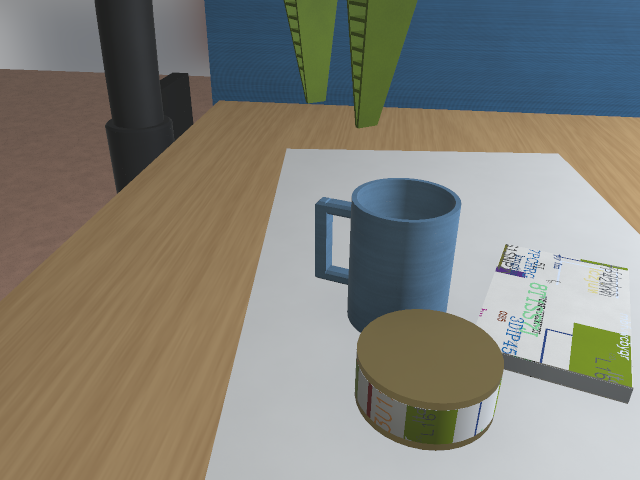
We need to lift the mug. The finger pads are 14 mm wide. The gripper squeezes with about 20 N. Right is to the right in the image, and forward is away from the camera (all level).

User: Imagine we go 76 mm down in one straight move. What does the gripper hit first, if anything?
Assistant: The mug
